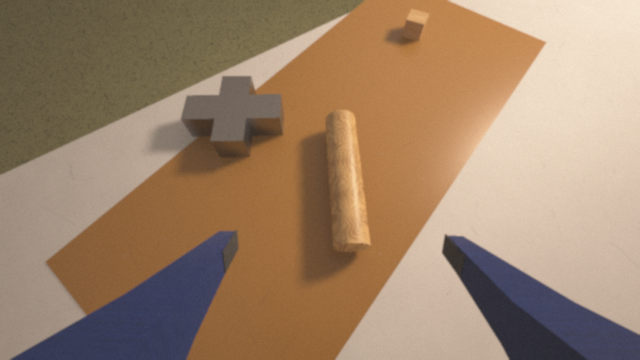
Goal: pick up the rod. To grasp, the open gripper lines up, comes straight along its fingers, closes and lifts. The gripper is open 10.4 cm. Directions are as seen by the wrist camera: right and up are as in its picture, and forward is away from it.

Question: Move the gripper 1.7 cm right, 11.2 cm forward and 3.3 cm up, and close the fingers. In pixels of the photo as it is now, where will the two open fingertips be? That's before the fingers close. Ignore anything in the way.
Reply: (292, 177) and (407, 179)

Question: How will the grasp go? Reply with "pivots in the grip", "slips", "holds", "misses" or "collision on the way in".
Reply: holds

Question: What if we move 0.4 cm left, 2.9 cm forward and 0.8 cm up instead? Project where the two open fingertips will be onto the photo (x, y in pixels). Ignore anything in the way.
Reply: (244, 215) and (414, 219)

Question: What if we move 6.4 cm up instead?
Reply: (238, 113) and (443, 117)
